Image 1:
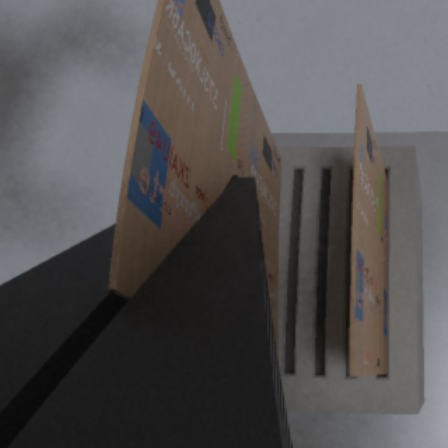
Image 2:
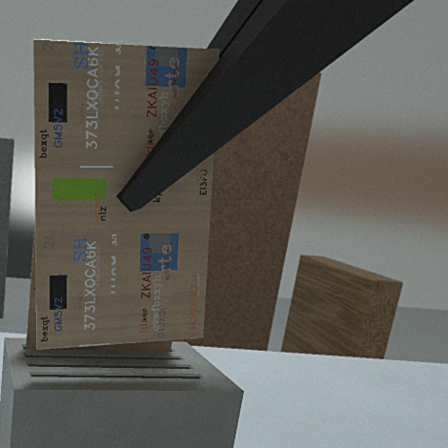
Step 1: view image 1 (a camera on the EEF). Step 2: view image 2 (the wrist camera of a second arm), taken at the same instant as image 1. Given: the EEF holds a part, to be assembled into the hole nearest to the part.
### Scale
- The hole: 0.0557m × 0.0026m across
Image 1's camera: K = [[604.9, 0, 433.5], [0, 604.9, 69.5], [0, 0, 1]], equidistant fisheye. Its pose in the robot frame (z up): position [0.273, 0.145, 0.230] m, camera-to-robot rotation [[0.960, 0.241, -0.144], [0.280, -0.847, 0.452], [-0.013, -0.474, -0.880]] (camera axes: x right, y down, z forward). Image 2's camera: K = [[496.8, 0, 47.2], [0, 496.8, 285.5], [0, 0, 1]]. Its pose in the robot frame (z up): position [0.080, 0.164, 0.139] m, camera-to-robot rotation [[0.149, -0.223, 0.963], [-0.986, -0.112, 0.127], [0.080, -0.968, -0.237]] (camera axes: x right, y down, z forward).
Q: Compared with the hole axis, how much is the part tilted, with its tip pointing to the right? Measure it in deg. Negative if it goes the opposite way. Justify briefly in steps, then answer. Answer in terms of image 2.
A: Tip at (122, 343)
50 mm back along its center line: (126, 178)
If it were straight, that would be at (142, 178)
The difference has a component of 16.2 px to the left
At about 3.52 px/mm, that's 16.2 / 3.52 = 4.6 mm
Its tail end leans asin(4.6 / 50) = 5° that way, so its tip points to the right
Final answer: 5
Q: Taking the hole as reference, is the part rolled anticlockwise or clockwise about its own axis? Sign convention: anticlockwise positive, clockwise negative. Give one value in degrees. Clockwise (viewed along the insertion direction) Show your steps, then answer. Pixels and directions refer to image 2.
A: Across its tip, its midline runs from (41, 349) to (198, 338)
Matched to the hole, that would run from (40, 347) to (200, 339)
So it's rolled about 3° anticlockwise
Final answer: 3
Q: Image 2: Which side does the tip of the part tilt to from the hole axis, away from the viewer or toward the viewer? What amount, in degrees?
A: 2° toward
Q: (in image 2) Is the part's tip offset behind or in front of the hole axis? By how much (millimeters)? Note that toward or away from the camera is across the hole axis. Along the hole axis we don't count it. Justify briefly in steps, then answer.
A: Image 2: tip at (122, 343), hole at (118, 375)
Image 1: tip at (276, 258), hole at (292, 268)
Let g be the gap along the axis, d the offset away from image 2's camera, and s the offset to the right in image 2
s ≈ 0.1 mm
In image 2 it looks 9.8 mm out along the axis: 0.92 g + 0.39 d = 9.8
In image 1 it looks 4.4 mm out along the axis: 0.29 g - 0.93 d - 0.24 s = 4.4
Solving: g = 11.2 mm, d = -1.3 mm
Final answer: 1.3 mm in front
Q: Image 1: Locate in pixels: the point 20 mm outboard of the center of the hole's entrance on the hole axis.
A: (272, 253)
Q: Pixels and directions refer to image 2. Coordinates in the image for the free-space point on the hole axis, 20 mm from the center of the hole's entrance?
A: (125, 315)
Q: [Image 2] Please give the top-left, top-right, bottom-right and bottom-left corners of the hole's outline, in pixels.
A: (30, 372), (198, 374), (202, 378), (31, 376)
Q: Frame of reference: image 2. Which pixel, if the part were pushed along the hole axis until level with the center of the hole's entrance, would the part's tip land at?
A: (118, 377)
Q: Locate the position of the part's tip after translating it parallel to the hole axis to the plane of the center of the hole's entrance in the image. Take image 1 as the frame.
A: (287, 266)
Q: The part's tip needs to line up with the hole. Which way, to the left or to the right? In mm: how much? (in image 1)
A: 1.3 mm right
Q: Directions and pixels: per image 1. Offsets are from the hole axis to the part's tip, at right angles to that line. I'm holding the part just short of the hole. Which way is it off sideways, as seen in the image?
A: Left.
